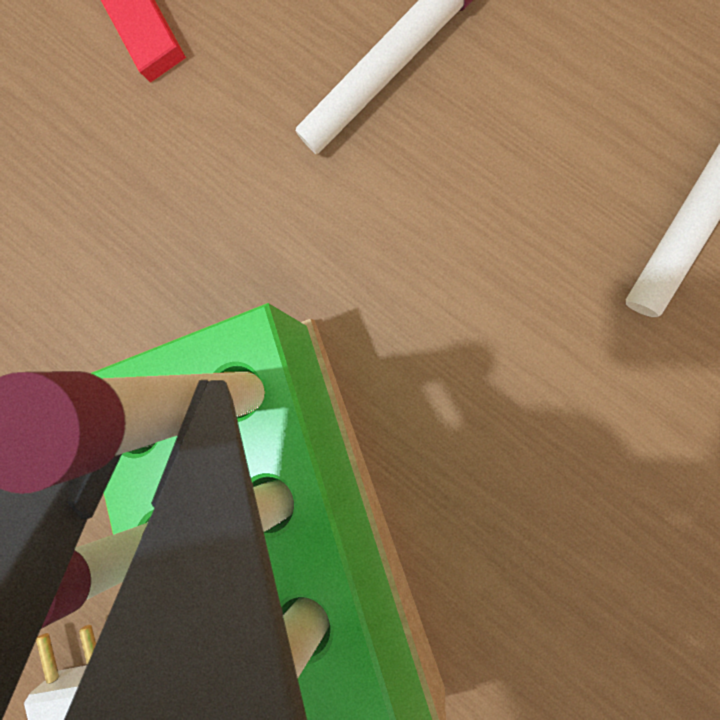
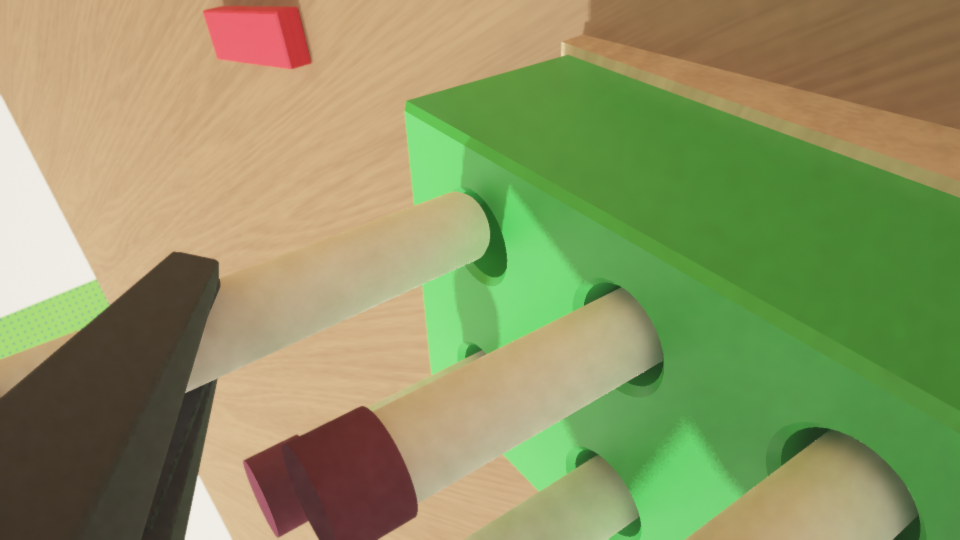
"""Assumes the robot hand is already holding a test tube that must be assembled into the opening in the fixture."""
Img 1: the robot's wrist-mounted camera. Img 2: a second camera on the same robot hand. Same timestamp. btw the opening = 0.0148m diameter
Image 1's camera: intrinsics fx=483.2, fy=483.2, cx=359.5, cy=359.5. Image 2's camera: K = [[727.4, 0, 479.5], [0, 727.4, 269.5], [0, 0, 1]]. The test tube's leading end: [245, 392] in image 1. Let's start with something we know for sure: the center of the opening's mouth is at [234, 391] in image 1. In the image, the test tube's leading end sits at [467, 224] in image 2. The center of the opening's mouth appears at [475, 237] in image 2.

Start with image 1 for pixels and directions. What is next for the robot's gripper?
Swing the test tube's back end 5 degrees up in the image and 7 degrees farther from the camera, pivoting on its tip. Move the test tube 4 mm farther from the camera. Then guide it straight in.
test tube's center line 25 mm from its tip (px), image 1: [209, 398]
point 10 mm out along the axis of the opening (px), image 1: [216, 390]
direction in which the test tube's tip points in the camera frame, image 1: [0.08, 0.01, 1.00]
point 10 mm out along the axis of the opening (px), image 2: [422, 258]
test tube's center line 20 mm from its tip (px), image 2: [360, 268]
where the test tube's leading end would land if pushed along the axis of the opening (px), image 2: [480, 219]
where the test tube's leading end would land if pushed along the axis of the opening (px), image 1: [249, 392]
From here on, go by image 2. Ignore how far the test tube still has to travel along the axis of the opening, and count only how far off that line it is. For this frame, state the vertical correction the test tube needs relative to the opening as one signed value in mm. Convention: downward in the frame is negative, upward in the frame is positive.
-2 mm
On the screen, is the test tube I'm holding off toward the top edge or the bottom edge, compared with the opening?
top
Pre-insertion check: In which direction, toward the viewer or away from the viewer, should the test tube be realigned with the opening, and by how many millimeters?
Away from the viewer, 4 mm
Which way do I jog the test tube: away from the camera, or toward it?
away
